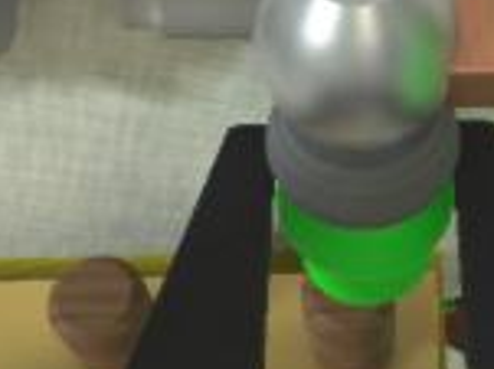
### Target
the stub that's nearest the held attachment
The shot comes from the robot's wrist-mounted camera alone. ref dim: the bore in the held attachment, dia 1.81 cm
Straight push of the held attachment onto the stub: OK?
No. Tilt the held attachment's back end 5 degrees nearer to the camera, pivoting on its leading end. Shift the held attachment 4 mm to the left. Then slide it straight on.
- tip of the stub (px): (348, 288)
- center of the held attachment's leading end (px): (368, 246)
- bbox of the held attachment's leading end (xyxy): [302, 192, 433, 305]
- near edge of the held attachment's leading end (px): (372, 305)
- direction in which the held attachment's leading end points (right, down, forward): [-0.03, 0.63, 0.78]
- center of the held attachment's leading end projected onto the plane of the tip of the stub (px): (370, 287)
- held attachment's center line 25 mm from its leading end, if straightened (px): (364, 170)
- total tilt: 5 degrees
